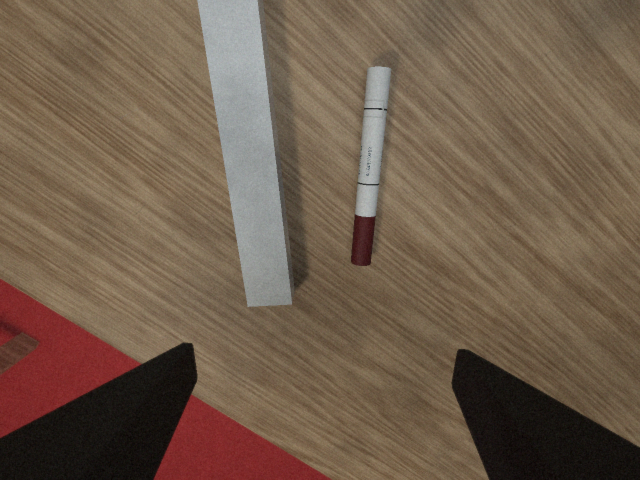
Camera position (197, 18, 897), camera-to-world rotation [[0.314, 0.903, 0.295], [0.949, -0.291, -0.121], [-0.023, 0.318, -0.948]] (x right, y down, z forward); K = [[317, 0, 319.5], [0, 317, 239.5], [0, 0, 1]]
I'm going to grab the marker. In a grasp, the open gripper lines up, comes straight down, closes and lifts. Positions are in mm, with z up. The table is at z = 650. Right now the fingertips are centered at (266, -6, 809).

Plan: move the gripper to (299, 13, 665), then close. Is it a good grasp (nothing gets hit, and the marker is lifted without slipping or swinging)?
No
